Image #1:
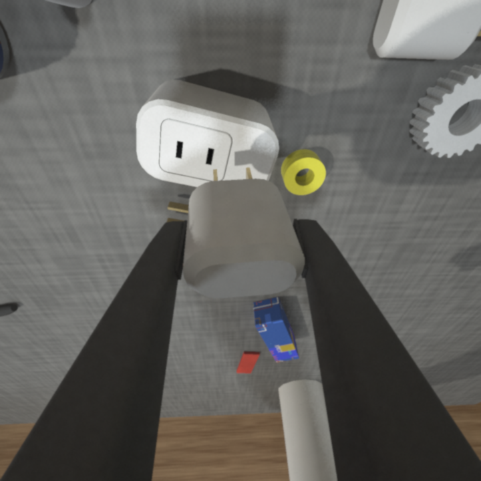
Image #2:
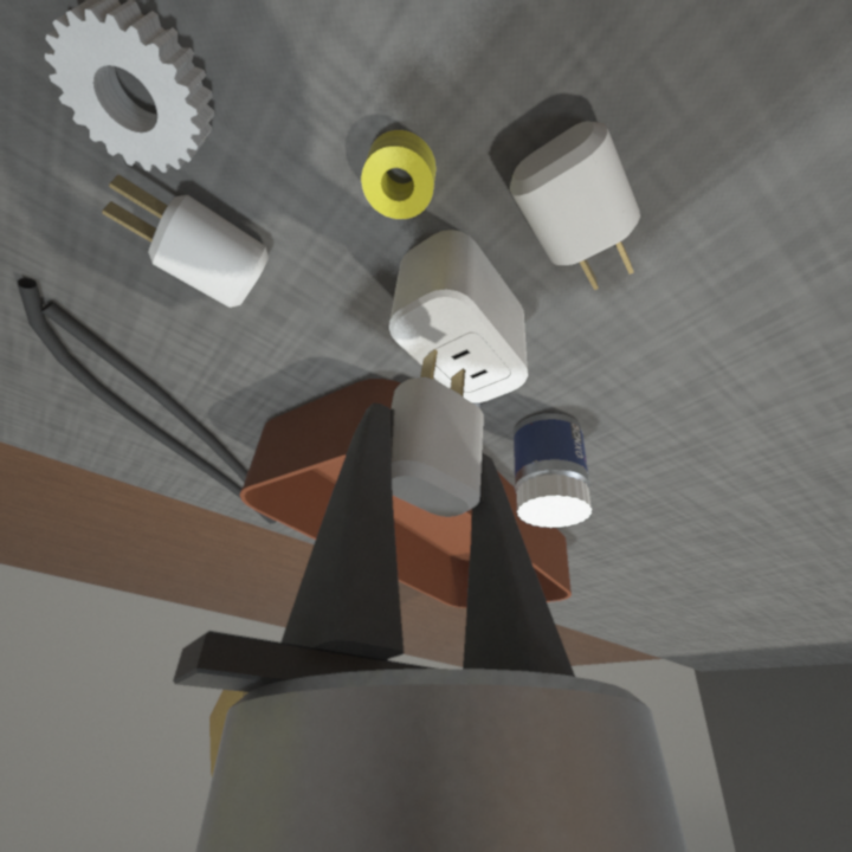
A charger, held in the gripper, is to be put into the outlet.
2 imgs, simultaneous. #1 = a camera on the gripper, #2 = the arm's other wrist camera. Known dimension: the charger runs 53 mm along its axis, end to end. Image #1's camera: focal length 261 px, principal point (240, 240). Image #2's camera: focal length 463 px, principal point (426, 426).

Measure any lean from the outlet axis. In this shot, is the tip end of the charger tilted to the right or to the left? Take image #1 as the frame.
It's tilted to the left.
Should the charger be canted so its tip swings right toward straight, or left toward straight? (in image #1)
Right
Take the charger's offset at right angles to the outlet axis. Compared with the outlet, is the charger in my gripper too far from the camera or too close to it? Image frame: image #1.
It's too far from the camera.
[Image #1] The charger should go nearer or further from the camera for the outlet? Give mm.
Nearer, 1.7 mm.
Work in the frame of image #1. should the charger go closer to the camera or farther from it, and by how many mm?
closer to the camera, 1.7 mm
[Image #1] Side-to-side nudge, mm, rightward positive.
-15.6 mm
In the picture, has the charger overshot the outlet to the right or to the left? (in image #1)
It has overshot to the right.
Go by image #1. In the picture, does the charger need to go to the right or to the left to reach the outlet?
It needs to go to the left.
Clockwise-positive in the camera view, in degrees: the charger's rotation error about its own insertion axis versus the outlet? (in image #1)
-15°
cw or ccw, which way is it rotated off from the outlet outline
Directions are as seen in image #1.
ccw
